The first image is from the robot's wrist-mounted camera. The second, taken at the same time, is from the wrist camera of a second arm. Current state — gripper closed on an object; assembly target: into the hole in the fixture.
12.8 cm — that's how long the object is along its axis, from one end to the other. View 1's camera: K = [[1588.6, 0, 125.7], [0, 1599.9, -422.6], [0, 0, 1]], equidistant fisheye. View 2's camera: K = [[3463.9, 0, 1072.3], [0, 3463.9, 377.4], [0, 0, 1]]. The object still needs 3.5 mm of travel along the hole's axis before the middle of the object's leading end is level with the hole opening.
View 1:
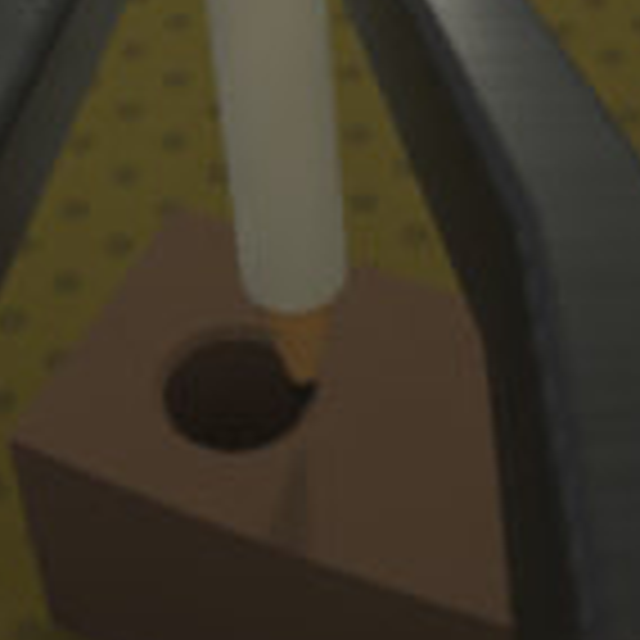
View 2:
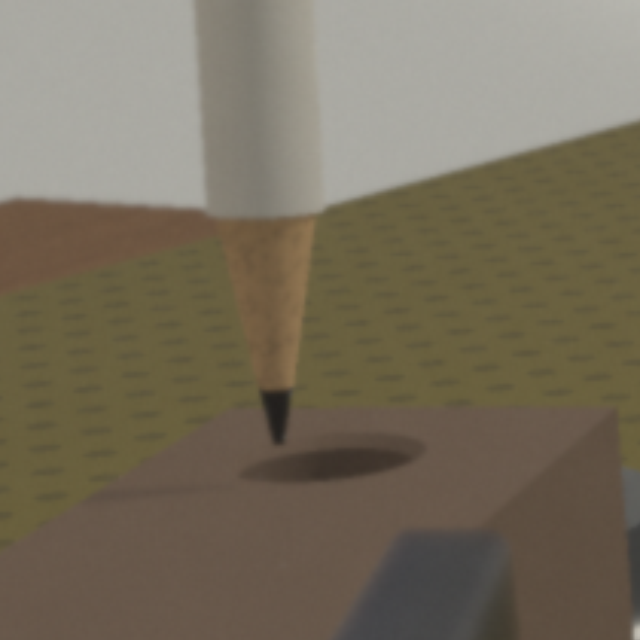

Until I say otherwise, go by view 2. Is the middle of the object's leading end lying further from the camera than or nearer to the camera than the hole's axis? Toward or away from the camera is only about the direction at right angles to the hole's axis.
nearer
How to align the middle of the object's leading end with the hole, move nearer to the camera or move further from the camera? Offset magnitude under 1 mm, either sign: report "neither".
further
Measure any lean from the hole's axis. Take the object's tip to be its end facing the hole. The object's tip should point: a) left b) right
b
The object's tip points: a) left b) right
a
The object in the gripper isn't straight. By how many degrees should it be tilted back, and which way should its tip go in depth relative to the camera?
4°, tip away from the camera
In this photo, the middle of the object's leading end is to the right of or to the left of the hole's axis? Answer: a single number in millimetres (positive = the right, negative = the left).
-4.0
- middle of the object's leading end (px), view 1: (306, 401)
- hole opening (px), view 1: (235, 388)
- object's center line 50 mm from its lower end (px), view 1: (271, 54)
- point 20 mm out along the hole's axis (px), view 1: (229, 276)
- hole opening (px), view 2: (325, 456)
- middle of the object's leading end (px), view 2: (278, 444)
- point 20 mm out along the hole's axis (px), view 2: (305, 245)
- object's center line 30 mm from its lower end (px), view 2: (260, 111)
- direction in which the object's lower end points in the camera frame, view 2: [0.02, 0.99, 0.16]
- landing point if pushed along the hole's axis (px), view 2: (282, 482)
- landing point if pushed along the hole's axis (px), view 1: (306, 419)
